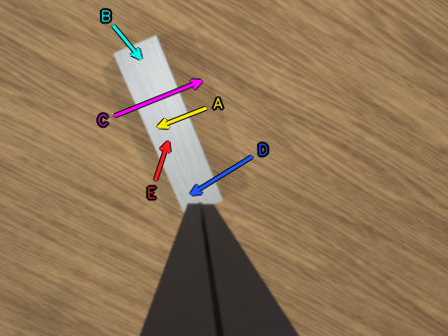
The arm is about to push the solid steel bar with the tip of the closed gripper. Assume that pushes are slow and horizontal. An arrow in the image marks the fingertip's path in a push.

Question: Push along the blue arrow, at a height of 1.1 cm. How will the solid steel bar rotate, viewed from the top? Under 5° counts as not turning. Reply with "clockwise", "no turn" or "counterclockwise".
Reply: clockwise
